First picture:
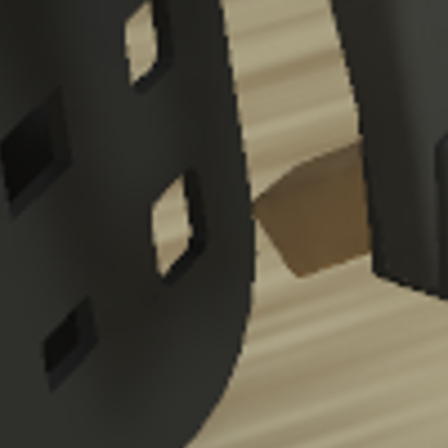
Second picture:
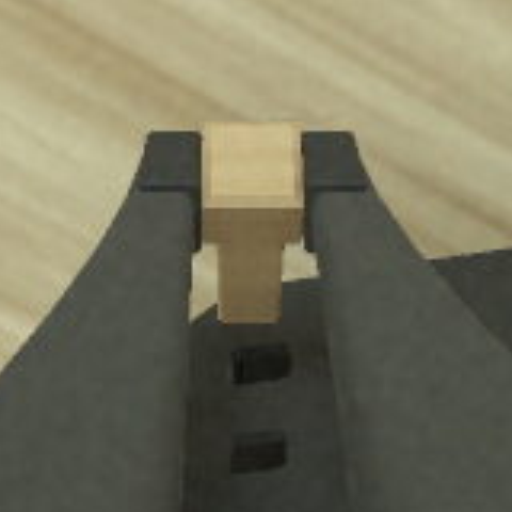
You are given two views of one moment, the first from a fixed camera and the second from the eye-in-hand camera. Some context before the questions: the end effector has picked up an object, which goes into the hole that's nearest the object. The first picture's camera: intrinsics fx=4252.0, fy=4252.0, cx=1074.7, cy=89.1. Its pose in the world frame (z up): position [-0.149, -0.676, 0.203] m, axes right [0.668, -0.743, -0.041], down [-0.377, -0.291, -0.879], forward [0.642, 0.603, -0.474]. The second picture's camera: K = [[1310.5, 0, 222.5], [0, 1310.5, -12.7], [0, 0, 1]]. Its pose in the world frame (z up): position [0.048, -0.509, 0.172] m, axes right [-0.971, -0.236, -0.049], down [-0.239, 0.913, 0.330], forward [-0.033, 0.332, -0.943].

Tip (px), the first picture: (301,220)
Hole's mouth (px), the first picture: (180,227)
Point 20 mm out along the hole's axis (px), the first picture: (397,254)
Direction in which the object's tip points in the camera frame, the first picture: [-0.74, 0.25, 0.63]
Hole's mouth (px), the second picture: (259,363)
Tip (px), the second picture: (248,295)
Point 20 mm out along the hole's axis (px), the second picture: (230,231)
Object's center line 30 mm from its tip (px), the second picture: (252,162)
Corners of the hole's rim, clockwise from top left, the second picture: (230,348), (291,340), (291,378), (227,386)
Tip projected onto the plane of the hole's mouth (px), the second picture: (265,374)
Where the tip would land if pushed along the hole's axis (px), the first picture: (171,204)
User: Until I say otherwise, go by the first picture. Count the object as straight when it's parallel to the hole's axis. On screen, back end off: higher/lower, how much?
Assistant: Higher, 18°
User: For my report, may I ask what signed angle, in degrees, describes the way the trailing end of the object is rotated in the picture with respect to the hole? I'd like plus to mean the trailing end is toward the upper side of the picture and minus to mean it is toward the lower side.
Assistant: +18°
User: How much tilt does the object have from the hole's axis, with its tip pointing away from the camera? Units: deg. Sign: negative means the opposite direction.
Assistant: 27
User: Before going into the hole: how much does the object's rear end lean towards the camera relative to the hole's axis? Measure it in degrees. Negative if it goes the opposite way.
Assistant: 27
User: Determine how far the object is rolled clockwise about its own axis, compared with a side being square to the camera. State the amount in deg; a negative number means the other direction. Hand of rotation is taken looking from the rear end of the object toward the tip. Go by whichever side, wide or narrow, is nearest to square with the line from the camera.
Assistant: -15
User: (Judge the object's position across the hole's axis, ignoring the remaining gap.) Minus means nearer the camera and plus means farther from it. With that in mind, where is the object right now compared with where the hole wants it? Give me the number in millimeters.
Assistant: -2.2 mm
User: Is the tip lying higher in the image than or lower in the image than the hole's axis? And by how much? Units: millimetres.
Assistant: Higher, 1.8 mm
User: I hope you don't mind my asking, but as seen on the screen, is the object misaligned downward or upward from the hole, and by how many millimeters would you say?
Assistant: Upward, 1.8 mm
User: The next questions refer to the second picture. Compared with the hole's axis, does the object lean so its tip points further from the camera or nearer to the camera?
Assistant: Further
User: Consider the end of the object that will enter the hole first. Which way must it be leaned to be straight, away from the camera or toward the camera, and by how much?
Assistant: Toward the camera, 31°
